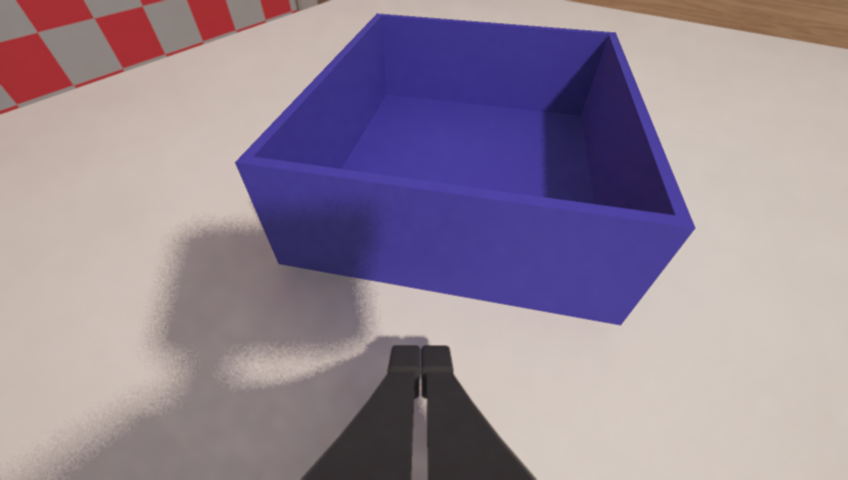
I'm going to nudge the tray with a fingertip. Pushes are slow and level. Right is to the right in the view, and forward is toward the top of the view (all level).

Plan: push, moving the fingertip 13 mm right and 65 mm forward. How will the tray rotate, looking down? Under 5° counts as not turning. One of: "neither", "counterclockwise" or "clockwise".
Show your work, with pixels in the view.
The push goes from [420, 358] to [452, 210].
In the view, it goes mostly up.
The center of mass is at [468, 146]. Projected to the push's height, it's at [467, 154].
The push's line passes through the center of mass.
Pushing up, through the center of mass, slides it with almost no turn.
Answer: neither

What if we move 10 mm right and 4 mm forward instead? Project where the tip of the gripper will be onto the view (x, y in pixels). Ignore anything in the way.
[455, 346]
